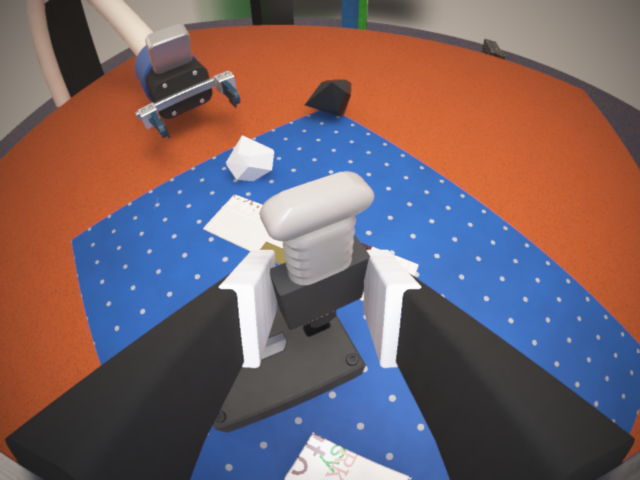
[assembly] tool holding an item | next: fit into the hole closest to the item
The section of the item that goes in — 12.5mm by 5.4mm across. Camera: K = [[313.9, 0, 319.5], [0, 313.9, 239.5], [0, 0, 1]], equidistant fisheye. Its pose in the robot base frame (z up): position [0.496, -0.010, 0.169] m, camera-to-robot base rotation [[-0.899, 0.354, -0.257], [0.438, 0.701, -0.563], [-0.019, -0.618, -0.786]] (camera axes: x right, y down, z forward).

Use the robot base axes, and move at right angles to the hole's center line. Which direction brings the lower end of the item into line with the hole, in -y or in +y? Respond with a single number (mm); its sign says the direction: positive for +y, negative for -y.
-8.9

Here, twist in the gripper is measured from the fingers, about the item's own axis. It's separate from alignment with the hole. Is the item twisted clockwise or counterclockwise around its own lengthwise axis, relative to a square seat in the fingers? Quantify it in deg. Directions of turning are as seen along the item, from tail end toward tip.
26 degrees counterclockwise

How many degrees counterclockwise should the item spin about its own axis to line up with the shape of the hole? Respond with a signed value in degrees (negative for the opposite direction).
0

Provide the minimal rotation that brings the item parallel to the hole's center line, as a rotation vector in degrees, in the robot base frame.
[0, 0, 0]

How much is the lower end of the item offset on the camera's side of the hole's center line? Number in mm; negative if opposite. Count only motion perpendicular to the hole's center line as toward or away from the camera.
8.5

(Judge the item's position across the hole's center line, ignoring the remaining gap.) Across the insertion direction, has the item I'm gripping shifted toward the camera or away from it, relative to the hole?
It has shifted toward the camera.

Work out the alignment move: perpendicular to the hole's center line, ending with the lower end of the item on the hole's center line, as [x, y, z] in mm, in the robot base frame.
[-0.8, -8.9, 0.0]

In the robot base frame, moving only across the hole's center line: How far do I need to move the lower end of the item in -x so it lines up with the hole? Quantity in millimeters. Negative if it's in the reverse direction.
0.8

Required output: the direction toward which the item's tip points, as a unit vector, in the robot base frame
[0.00, 0.00, -1.00]
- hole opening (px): (316, 326)
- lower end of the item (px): (321, 322)
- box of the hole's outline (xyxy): [302, 316, 331, 337]
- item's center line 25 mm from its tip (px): (321, 298)
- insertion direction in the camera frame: [0.02, 0.62, 0.79]
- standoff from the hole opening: 24.8 mm
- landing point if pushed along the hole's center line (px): (322, 340)
